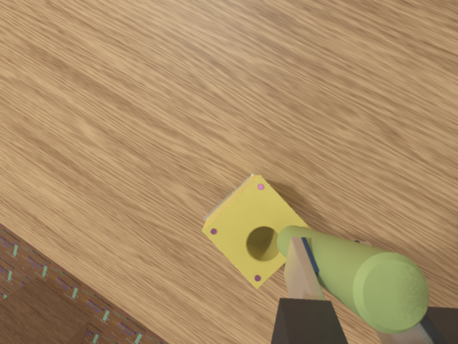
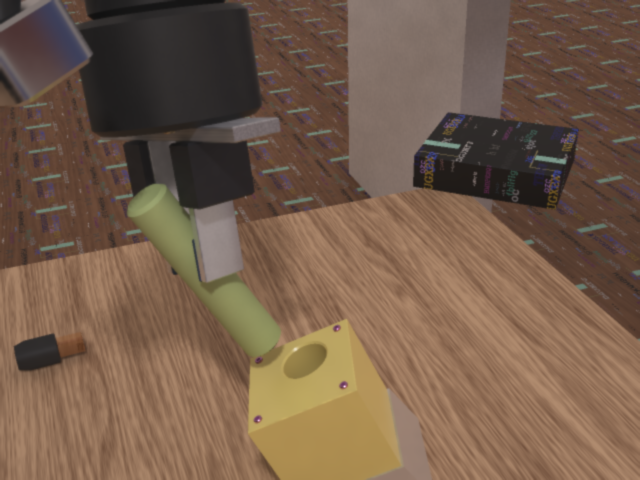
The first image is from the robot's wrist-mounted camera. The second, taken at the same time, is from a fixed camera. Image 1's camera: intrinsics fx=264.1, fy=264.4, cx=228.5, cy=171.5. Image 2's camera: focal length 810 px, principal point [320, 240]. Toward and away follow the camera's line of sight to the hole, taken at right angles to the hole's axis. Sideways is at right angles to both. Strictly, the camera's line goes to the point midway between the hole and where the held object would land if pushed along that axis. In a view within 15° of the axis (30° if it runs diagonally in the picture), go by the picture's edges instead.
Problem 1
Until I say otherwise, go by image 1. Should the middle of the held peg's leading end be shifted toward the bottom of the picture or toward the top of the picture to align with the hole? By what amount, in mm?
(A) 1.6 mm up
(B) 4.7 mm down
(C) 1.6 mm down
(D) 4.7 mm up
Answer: B

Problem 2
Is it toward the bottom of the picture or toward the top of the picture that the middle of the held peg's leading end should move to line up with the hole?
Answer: down

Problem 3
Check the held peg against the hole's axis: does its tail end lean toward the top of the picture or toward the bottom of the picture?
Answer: up

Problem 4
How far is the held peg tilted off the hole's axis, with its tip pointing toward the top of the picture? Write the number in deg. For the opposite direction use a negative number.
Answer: -6
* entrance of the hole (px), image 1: [264, 244]
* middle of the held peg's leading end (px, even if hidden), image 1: [292, 241]
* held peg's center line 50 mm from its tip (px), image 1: [324, 258]
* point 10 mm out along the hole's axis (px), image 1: [266, 248]
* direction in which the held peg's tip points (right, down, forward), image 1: [-0.03, 0.12, 0.99]
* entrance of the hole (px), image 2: [304, 359]
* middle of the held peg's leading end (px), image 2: [264, 342]
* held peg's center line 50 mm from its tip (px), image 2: [206, 271]
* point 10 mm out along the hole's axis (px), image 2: [294, 344]
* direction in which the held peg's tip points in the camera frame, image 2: [0.49, 0.70, 0.52]
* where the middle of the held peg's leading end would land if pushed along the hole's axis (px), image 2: [276, 361]
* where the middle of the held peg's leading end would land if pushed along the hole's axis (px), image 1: [287, 236]

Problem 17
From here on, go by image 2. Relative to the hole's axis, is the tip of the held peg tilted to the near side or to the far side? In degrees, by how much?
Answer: far side, 2 degrees

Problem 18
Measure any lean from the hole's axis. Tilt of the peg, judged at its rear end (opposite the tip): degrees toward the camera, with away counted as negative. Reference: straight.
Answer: 2°
